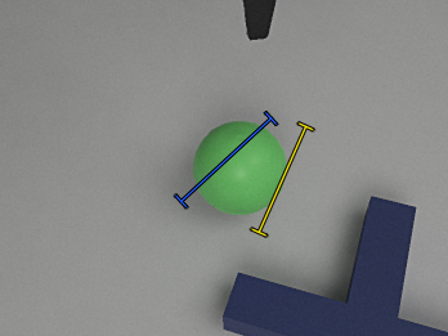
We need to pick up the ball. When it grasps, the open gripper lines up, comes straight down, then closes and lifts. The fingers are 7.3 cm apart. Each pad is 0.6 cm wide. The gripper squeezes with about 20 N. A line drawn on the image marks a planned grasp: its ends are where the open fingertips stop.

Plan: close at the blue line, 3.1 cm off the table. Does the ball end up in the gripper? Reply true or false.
true
